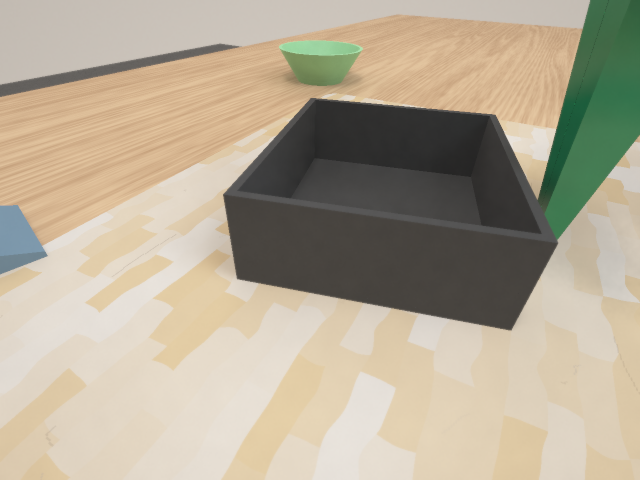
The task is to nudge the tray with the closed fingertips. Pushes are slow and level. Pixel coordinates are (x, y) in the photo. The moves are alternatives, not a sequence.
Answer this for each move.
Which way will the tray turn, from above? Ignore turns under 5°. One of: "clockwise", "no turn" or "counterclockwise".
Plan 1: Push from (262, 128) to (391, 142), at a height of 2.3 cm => clockwise
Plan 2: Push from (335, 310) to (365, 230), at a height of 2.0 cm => no turn
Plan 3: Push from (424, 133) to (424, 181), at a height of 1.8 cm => clockwise
